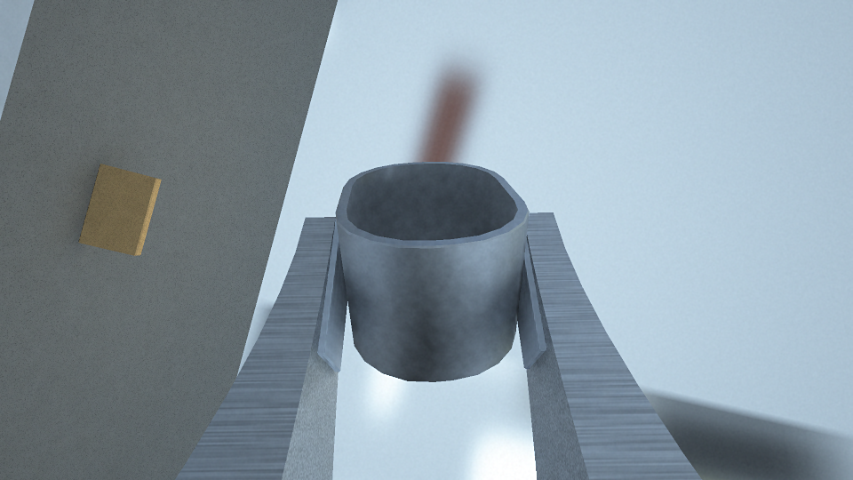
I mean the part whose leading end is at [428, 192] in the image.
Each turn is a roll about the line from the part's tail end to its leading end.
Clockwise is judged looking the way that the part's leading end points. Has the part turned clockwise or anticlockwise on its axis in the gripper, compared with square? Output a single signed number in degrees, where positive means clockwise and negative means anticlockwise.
5
